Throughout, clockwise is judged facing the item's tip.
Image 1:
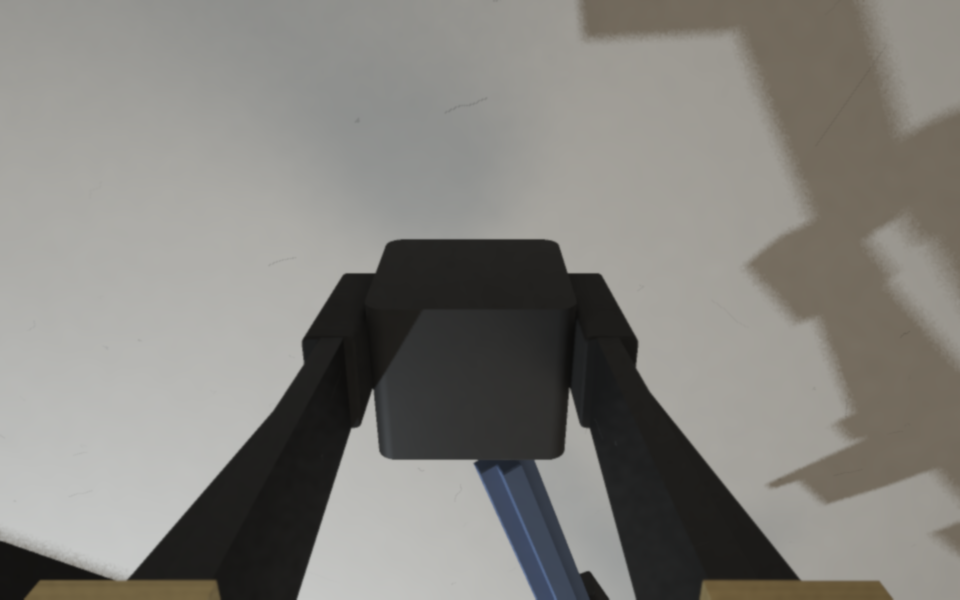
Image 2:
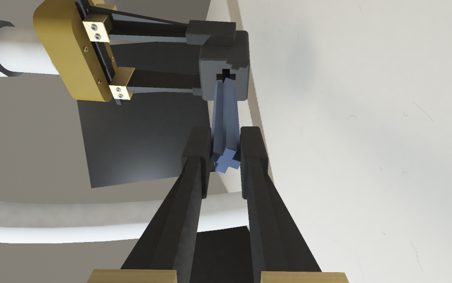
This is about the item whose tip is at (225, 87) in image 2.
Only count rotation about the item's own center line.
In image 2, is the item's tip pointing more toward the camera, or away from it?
away

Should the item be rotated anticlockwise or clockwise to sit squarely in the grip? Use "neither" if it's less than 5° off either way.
clockwise
